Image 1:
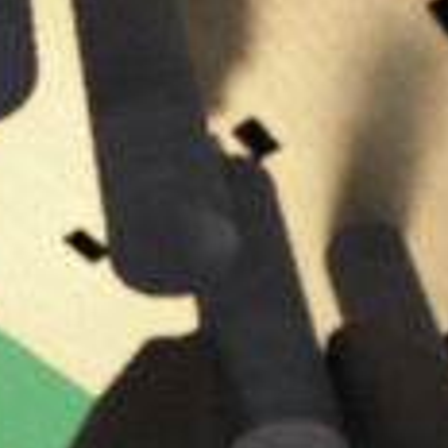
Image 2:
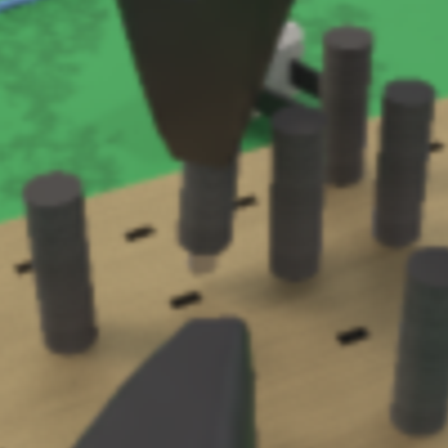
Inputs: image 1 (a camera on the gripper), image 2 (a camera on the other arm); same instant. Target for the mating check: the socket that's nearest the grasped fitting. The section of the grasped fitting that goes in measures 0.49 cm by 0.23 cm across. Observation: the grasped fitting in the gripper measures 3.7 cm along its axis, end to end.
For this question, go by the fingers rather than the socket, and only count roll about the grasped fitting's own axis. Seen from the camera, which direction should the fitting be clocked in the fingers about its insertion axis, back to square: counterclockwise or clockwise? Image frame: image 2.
clockwise

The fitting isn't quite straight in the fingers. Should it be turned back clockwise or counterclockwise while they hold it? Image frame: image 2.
It should be turned back clockwise, 25 degrees.

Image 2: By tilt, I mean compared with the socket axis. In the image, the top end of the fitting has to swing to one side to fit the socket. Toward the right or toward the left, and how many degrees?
Toward the left, 5°

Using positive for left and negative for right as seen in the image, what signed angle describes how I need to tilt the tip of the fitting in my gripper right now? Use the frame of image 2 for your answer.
-5°

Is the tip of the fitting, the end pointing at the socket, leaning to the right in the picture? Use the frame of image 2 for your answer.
No

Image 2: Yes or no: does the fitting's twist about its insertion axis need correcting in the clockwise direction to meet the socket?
No

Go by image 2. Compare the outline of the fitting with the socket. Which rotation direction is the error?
Clockwise

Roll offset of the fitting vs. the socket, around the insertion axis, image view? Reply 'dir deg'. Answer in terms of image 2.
cw 12

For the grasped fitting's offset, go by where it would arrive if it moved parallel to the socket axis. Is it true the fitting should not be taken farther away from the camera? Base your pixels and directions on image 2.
Yes

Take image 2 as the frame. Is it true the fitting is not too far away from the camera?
No

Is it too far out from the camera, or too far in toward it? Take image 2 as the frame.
Too far out from the camera, 3.9 mm.

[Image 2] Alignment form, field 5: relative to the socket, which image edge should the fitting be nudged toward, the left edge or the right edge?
Left edge
